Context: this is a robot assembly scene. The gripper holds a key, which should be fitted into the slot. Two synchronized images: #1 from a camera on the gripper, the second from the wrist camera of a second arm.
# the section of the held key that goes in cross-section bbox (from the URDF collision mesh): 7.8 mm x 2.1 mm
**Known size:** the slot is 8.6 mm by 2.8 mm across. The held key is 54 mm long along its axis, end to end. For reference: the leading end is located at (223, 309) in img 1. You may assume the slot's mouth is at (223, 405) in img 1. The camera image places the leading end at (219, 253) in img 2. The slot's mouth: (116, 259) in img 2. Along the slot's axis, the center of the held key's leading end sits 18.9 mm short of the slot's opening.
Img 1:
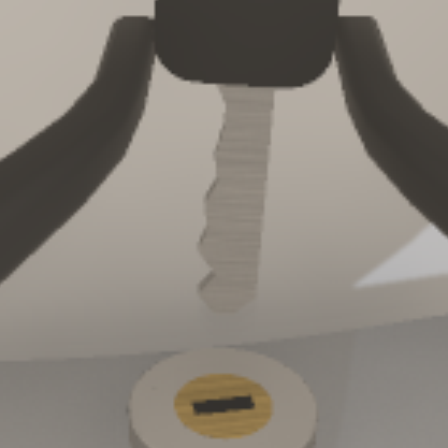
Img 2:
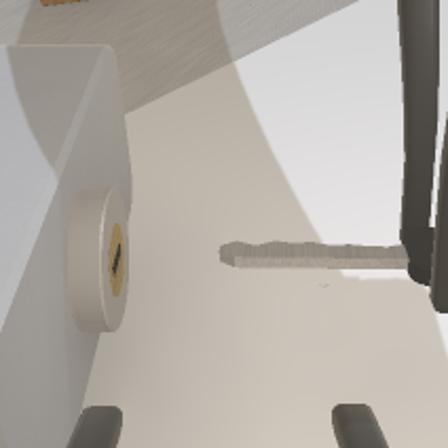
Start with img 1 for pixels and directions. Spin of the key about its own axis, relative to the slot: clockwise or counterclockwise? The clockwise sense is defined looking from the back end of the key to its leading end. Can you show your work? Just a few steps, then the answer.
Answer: Across its leading end, its midline runs from (214, 308) to (232, 310)
Matched to the slot, that would run from (214, 310) to (232, 308)
So it's rolled about 14° clockwise
Final answer: clockwise
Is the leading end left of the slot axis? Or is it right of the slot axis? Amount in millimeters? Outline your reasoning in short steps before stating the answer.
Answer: Leading end at (223, 309), slot at (223, 405)
Gap along the axis ≈ 18.9 mm
Pushed straight in, it lands at (218, 410)
Its miss has a component of 5.1 px left
Scale that way ≈ 7.2 px/mm
Offset = 5.1 / 7.2 = 0.7 mm
Final answer: left, 0.7 mm
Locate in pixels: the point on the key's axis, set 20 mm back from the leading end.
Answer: (233, 181)
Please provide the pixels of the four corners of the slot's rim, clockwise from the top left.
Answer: (191, 402), (250, 395), (255, 408), (195, 415)
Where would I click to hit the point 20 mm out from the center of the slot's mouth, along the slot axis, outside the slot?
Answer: (229, 298)
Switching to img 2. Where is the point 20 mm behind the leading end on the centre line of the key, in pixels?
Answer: (329, 254)
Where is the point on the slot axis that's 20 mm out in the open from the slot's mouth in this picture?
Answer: (225, 260)
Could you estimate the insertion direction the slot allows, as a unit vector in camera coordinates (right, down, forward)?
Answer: [-1.00, 0.00, 0.03]
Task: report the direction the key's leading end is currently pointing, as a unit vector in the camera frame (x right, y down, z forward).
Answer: [-1.00, -0.01, 0.05]
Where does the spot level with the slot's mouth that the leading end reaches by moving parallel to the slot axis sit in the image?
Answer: (116, 253)
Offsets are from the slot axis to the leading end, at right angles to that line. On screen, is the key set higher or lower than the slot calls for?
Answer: higher
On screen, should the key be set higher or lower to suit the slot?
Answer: lower
